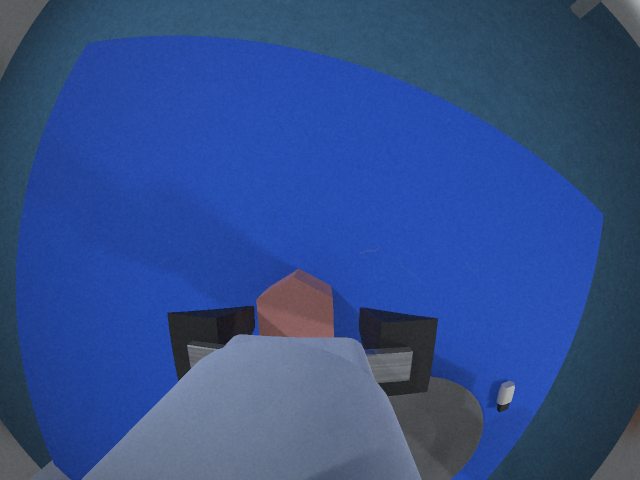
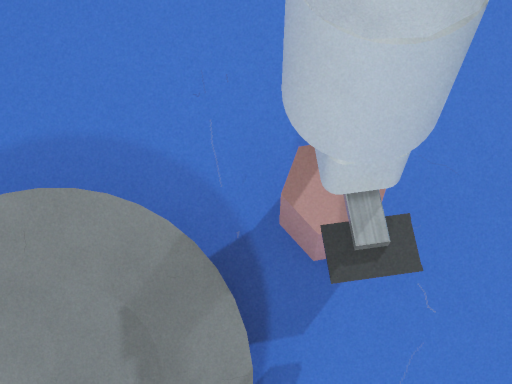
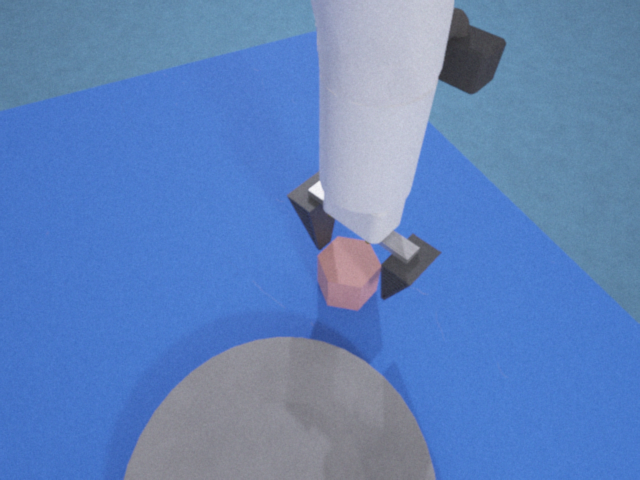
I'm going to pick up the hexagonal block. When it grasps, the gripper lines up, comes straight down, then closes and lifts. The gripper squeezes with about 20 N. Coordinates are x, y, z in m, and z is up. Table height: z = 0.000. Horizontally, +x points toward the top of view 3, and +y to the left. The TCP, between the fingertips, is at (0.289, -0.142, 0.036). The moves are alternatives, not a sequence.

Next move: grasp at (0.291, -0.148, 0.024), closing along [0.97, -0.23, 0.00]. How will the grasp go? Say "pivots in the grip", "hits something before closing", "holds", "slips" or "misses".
holds

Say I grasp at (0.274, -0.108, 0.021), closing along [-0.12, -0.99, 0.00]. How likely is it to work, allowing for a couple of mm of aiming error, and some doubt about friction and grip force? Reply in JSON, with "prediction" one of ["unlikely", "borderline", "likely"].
{"prediction": "unlikely"}

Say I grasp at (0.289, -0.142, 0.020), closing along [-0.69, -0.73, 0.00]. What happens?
It's held firmly, and lifts cleanly.

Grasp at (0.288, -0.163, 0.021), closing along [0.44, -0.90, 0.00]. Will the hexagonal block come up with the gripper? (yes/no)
no

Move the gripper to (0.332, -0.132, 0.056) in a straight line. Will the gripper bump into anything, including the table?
No

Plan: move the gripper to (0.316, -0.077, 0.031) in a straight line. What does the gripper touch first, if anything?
The hexagonal block
